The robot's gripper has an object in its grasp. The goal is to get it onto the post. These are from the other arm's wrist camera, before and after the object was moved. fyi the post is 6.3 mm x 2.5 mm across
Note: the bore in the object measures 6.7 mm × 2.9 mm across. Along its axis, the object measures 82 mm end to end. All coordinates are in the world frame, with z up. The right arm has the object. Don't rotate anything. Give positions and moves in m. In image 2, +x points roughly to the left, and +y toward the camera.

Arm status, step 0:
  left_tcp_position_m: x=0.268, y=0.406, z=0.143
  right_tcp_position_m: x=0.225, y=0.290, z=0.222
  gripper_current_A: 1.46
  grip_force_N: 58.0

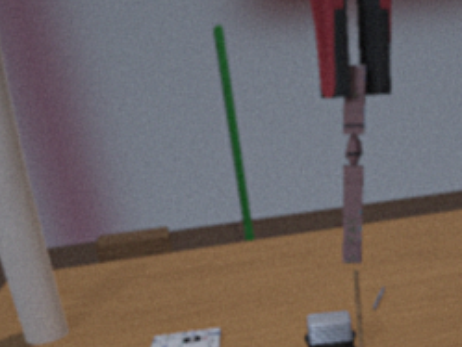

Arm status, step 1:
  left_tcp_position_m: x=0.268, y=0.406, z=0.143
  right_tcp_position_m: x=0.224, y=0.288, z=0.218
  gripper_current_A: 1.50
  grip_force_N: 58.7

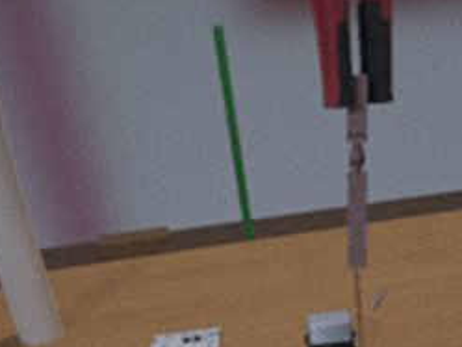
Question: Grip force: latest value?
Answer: 58.7 N
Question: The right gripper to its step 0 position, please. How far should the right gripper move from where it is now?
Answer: x=0.001, y=0.002, z=0.004
